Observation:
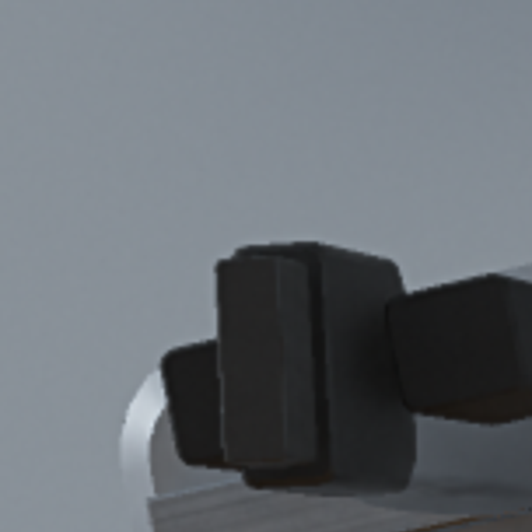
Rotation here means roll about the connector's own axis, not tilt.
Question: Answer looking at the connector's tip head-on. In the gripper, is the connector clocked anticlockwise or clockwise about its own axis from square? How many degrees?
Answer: Clockwise, 9°

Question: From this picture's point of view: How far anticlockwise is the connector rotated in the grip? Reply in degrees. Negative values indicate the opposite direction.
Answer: -9

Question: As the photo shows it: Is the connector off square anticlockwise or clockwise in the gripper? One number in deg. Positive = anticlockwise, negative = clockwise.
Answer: -9

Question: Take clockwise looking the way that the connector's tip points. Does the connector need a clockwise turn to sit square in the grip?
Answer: Yes
